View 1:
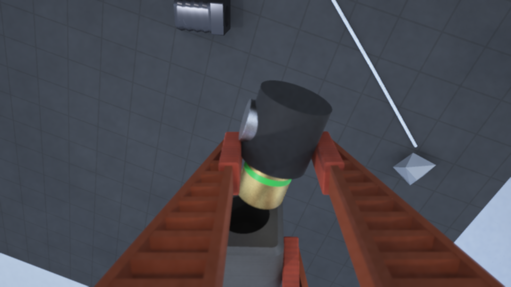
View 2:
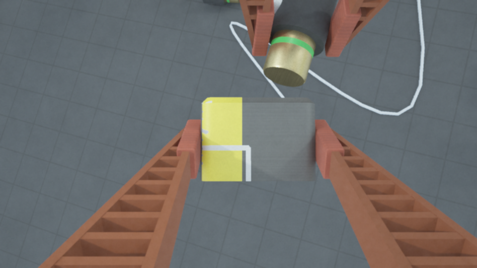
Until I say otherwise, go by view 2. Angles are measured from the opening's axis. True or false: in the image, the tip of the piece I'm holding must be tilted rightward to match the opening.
True
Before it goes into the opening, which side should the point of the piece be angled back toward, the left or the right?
It should be angled back toward the right.
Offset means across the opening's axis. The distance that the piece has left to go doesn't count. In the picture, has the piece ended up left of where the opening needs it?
No
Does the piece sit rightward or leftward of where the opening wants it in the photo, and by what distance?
Rightward, 7 mm
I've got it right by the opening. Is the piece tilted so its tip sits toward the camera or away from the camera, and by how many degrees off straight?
Tip toward the camera, 11°
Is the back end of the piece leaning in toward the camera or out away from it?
away
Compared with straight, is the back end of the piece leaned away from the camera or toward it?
Away from the camera
